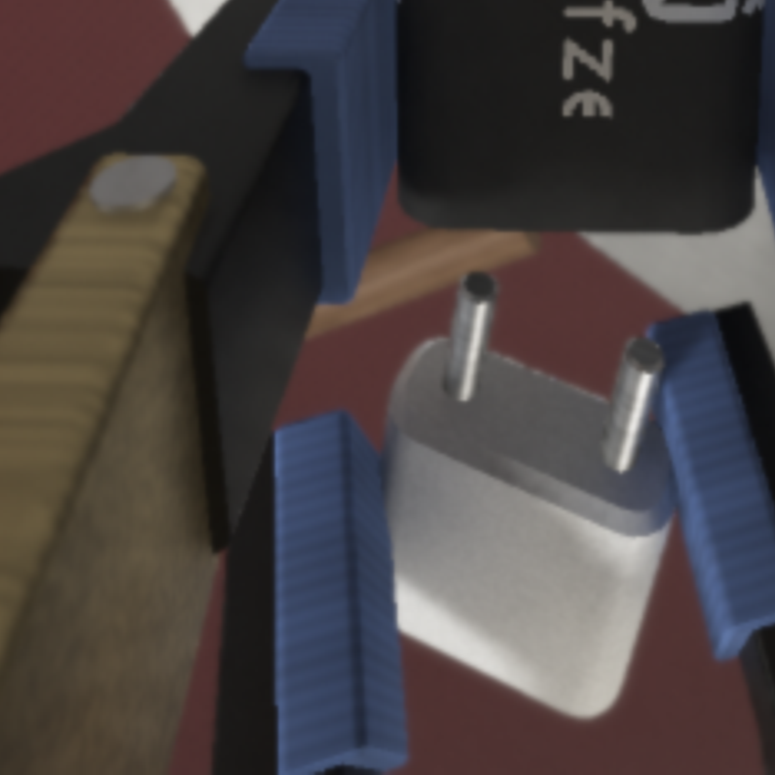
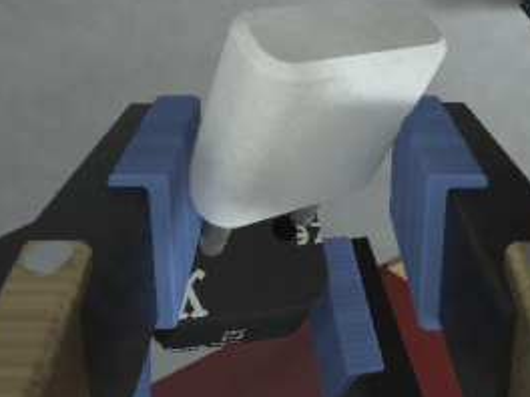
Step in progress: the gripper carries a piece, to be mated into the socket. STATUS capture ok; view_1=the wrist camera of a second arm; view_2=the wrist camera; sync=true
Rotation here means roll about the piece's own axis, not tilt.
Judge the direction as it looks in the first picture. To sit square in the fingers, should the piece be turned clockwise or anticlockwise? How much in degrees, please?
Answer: Anticlockwise, 29°

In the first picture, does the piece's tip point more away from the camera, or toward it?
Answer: Toward

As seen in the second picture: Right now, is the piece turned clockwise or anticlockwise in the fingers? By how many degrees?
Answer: Anticlockwise, 29°
